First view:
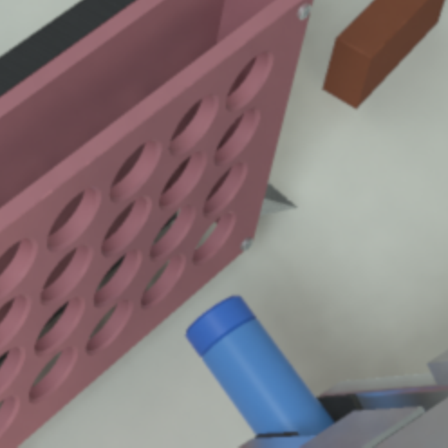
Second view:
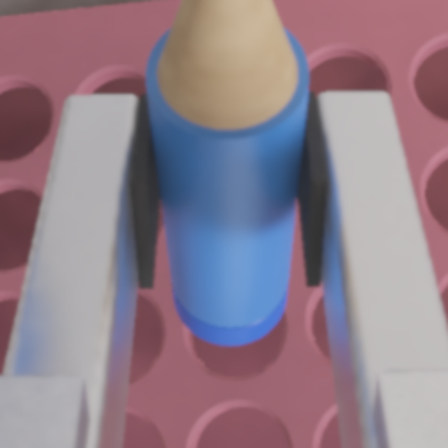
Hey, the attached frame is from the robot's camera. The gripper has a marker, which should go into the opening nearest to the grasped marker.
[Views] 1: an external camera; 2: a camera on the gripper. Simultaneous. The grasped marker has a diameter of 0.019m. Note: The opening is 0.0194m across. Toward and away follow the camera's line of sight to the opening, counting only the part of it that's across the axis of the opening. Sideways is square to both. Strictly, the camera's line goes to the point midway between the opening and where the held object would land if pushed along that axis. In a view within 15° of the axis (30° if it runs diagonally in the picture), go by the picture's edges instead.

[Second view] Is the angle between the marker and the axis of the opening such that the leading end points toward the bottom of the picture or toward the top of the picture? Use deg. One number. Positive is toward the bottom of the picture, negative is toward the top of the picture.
14
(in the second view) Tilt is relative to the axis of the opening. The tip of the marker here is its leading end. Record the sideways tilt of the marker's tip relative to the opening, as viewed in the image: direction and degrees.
Left, 9°
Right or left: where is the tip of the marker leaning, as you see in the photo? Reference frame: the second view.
left
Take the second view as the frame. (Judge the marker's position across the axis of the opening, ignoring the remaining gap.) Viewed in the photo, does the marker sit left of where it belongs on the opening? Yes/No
No
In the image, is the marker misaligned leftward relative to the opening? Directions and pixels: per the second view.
No
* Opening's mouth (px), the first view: (126, 226)
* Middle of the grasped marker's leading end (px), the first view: (211, 313)
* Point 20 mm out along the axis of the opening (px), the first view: (179, 268)
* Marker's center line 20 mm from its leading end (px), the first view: (255, 374)
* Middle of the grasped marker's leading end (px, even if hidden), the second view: (230, 294)
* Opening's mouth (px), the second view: (234, 327)
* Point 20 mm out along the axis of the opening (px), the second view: (217, 311)
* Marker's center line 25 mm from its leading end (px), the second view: (229, 222)
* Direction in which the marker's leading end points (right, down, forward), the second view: [0.00, 0.55, 0.84]
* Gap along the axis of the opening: 36 mm
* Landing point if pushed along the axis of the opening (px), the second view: (259, 326)
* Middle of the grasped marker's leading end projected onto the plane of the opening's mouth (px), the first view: (114, 236)
